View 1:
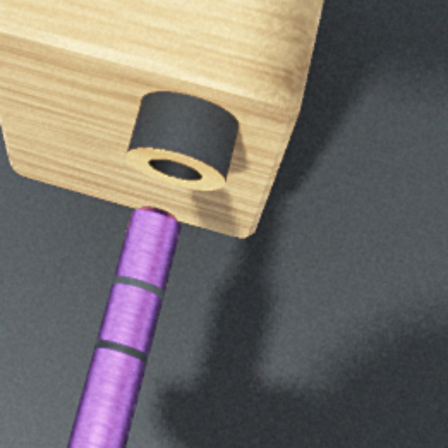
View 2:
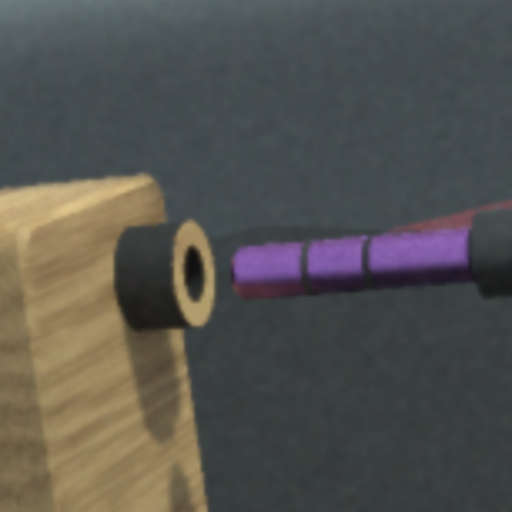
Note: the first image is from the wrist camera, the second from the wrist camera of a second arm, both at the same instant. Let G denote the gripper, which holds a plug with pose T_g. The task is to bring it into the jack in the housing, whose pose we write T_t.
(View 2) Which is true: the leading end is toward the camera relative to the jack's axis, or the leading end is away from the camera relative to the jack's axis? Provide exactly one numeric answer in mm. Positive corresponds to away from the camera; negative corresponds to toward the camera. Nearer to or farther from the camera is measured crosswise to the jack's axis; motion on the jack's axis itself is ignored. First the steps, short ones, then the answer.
View 2: leading end at (237, 274), jack at (193, 273)
View 1: leading end at (158, 213), jack at (175, 169)
Let g be the gap along the axis, d the offset away from view 2's camera, and s the offset downward in view 2
s ≈ 0.5 mm
In view 2 it looks 5.1 mm out along the axis: 0.93 g + 0.38 d = 5.1
In view 1 it looks -0.6 mm across the axis (right is positive): 0.99 d - 0.12 s = -0.6
Solving: g = 5.7 mm, d = -0.5 mm
Final answer: -0.5
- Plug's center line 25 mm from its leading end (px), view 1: (102, 424)
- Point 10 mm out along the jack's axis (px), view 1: (154, 247)
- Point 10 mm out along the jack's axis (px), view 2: (272, 267)
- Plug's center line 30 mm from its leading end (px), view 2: (482, 254)
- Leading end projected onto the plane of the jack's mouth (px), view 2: (192, 278)
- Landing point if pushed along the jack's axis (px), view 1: (169, 169)
